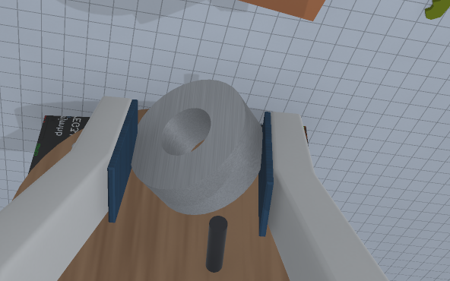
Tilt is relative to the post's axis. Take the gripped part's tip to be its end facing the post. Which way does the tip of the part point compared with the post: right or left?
Right

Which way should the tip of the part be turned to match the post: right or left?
Left

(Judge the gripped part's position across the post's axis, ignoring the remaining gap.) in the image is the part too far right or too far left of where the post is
too far left

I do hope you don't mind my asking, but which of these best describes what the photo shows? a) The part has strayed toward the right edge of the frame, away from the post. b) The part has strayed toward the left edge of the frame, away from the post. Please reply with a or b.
b

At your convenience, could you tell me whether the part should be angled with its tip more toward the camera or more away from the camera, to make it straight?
Toward

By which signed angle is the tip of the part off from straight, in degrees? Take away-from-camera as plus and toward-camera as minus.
+5°
